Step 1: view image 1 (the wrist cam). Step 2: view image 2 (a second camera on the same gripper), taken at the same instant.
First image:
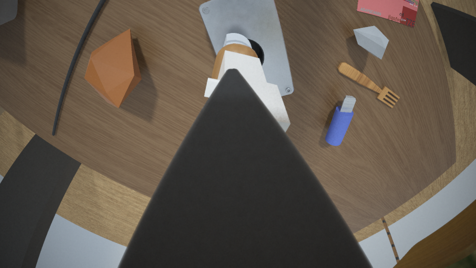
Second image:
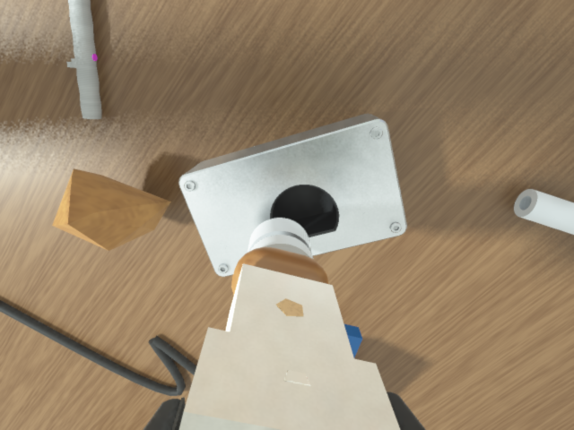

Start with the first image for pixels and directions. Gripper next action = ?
Swing the grasped component's rear end 5° nearer to the camera, pivoting on its tip. Twist it 33° anticlockwise, as seen from its rear end. Shift the grasped component 8.2 mm to the right and 11.3 mm further from the camera. Then slide it straight in.

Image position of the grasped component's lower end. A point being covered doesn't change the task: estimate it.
(233, 49)

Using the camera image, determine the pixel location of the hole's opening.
(244, 57)

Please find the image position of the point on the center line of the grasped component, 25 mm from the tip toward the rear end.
(234, 64)

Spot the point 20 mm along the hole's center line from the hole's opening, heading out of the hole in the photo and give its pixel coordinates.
(245, 66)

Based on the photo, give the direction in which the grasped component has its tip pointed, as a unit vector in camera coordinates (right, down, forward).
[-0.05, -0.70, 0.71]

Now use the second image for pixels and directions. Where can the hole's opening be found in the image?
(304, 217)

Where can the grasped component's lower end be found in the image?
(279, 244)

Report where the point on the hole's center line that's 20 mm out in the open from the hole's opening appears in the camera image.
(303, 234)

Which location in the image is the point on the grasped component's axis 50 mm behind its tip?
(280, 310)

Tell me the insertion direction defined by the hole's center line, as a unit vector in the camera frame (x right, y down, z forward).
[0.06, -0.36, 0.93]

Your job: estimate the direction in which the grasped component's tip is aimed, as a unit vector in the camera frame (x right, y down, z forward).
[-0.03, -0.33, 0.94]

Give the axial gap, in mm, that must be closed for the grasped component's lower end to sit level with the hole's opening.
12.3 mm

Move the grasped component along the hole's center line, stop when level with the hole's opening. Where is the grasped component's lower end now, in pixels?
(281, 233)

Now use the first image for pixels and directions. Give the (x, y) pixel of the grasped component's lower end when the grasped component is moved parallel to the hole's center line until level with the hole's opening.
(233, 45)

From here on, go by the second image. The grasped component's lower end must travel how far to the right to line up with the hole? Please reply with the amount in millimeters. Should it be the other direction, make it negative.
10.0
